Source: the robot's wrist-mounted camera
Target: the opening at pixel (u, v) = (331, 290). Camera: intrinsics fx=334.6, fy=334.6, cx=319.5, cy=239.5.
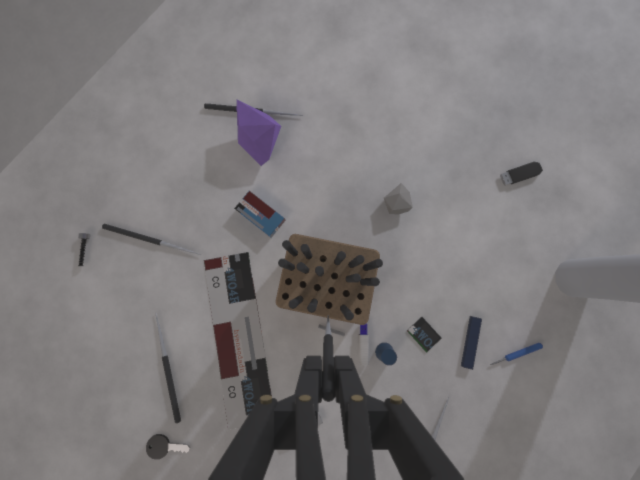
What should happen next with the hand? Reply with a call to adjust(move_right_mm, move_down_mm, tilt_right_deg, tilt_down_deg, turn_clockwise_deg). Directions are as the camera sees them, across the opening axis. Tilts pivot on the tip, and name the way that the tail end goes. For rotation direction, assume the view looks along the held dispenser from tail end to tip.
adjust(3.9, -20.1, 1, -12, 0)
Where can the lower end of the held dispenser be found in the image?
(328, 315)
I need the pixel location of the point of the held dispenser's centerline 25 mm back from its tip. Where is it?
(328, 326)
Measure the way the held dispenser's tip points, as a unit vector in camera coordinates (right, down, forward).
[0.02, -0.09, 1.00]
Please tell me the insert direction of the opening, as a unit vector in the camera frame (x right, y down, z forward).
[0.01, 0.13, 0.99]
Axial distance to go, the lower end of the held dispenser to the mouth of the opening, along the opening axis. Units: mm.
Can't tell exactly from nearly end-on: roughly 13 to 46 mm. A side view would help.
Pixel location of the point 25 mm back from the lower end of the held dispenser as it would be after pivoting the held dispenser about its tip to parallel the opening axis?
(328, 319)
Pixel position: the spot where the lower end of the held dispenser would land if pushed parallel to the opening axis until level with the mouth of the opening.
(327, 312)
